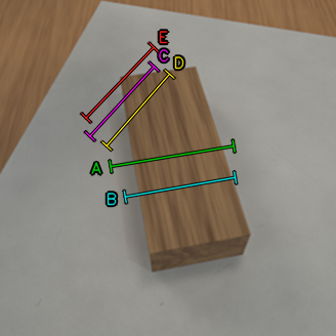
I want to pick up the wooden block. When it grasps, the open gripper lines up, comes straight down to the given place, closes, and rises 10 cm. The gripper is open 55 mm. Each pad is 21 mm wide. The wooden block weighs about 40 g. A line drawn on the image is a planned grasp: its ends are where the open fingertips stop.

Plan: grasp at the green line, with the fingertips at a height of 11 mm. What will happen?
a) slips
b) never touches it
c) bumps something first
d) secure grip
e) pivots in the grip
d
